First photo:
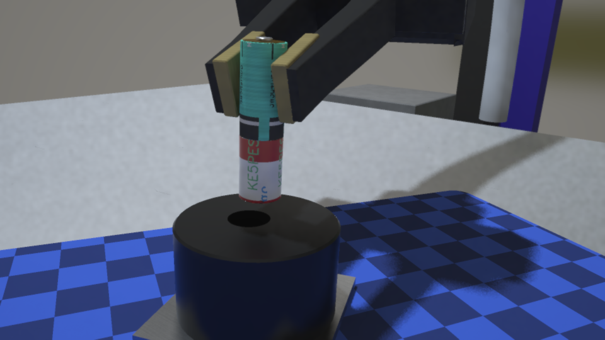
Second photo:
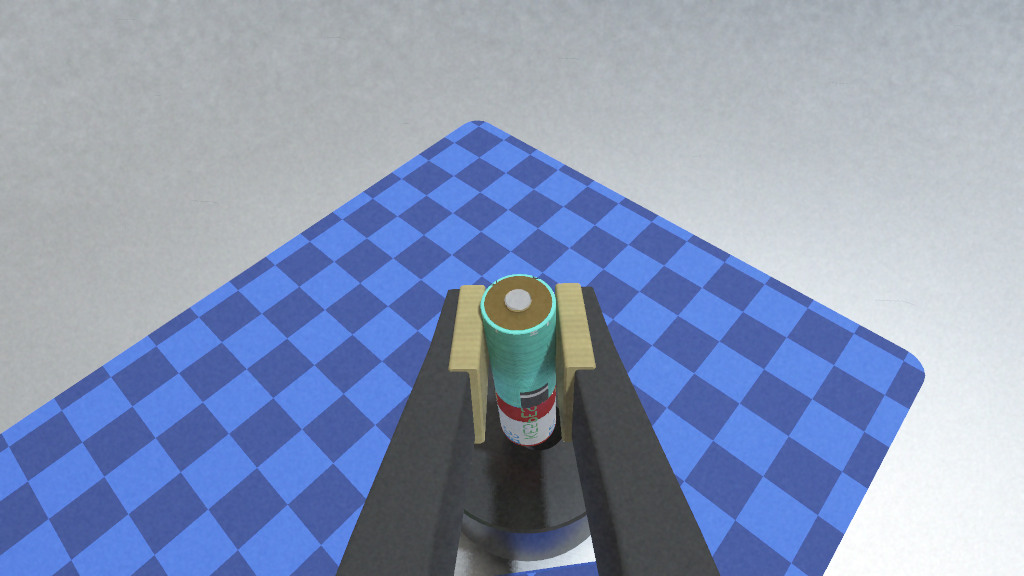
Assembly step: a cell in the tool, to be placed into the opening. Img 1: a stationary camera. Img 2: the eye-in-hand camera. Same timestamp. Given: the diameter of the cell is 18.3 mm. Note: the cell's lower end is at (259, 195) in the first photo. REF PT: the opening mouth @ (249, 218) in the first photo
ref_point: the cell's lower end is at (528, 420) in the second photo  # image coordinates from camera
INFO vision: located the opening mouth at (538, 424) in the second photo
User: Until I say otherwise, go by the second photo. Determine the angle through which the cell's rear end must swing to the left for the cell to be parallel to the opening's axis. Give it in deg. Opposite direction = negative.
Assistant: -2
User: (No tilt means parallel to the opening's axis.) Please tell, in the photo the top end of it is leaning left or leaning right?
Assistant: left
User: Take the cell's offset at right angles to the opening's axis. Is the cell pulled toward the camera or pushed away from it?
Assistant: pulled
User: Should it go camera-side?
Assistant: No.
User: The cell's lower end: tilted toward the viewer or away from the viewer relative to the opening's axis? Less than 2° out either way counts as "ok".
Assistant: ok
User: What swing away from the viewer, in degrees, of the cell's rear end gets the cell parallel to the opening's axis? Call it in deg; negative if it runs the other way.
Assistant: -1
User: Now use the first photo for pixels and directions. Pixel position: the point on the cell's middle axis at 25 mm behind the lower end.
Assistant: (261, 140)
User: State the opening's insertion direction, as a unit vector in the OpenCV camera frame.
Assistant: [-0.04, 0.95, 0.30]
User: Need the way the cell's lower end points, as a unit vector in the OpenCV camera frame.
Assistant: [-0.05, 0.94, 0.33]
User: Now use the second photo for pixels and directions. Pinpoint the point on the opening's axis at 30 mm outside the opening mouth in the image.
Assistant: (539, 384)
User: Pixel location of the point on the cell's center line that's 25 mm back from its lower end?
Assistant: (525, 383)
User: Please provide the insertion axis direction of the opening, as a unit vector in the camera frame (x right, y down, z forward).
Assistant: [0.03, 0.61, 0.79]
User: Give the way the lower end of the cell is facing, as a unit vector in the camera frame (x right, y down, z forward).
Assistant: [0.06, 0.63, 0.78]
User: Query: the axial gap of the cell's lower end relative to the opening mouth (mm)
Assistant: 10.2 mm
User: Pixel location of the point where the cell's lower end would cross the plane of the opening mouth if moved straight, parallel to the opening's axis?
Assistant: (528, 432)
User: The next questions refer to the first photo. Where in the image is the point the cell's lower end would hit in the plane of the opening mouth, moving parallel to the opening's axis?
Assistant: (259, 217)
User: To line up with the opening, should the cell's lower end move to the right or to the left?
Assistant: left
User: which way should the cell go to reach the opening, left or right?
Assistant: left
